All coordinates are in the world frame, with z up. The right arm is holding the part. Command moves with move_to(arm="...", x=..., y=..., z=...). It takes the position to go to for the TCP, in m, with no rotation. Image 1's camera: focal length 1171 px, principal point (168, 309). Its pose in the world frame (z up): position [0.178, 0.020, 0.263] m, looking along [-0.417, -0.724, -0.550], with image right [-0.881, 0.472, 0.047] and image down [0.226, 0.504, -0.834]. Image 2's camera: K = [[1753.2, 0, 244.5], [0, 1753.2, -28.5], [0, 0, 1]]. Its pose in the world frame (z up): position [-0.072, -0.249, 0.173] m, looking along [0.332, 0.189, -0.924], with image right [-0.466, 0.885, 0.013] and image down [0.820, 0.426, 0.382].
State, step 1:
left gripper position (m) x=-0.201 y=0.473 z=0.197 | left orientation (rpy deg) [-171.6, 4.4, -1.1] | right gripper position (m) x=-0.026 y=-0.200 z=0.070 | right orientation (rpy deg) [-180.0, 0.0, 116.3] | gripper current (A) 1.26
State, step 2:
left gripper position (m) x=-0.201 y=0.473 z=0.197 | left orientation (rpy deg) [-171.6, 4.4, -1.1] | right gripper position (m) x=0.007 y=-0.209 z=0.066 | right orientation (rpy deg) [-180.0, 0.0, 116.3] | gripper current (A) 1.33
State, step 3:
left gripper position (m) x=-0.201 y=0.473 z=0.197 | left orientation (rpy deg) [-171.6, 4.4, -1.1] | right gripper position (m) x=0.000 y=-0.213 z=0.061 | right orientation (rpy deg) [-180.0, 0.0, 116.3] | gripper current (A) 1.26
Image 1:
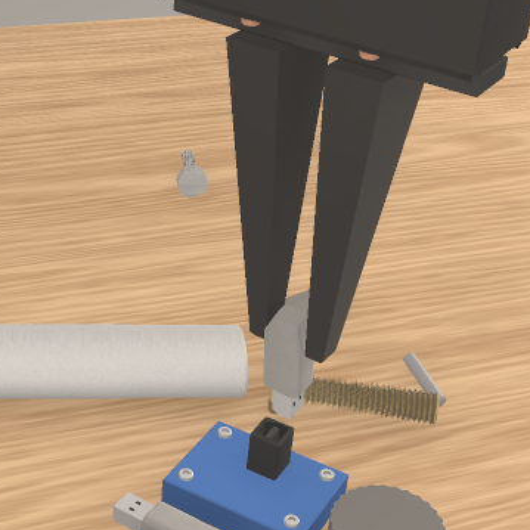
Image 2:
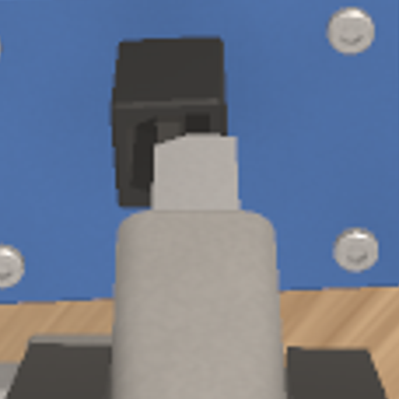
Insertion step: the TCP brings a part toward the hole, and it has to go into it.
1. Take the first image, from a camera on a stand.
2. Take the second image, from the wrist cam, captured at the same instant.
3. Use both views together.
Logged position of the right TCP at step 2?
x=0.007 y=-0.209 z=0.066
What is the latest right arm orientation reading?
[-180.0, 0.0, 116.3]
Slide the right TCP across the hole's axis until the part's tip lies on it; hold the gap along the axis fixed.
move_to(arm="right", x=0.004, y=-0.214, z=0.061)
